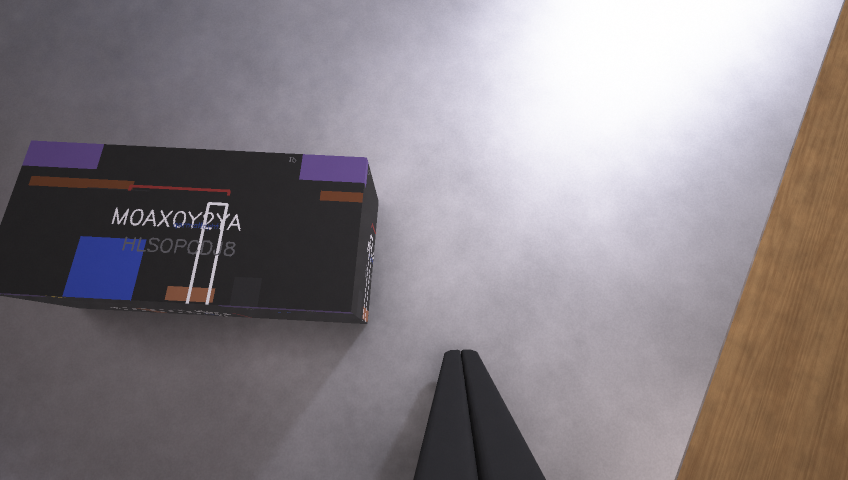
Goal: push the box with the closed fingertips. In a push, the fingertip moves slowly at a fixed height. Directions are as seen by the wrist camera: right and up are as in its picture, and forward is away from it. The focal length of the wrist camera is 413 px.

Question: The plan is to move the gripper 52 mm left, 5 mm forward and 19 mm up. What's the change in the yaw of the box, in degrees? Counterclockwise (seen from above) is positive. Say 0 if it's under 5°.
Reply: 0
